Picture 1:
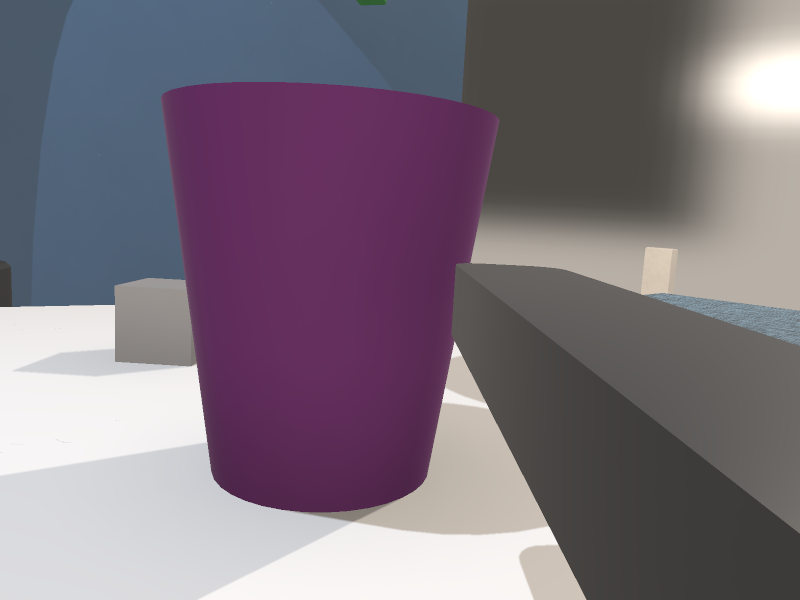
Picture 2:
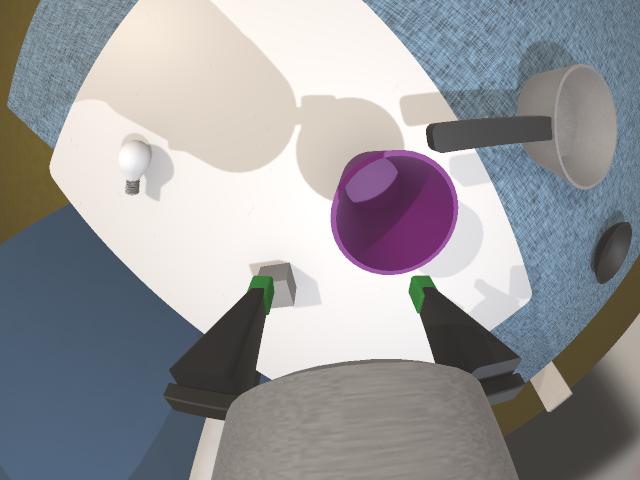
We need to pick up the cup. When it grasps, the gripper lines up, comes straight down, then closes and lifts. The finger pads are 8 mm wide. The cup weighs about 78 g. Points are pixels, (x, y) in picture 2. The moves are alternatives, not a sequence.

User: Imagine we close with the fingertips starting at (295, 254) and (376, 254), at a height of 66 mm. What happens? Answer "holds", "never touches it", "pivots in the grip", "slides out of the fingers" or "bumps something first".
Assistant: bumps something first

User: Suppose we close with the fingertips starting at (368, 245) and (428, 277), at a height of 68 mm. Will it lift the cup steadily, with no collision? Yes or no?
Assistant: No

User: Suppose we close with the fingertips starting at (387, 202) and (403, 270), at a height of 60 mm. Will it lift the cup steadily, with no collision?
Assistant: Yes
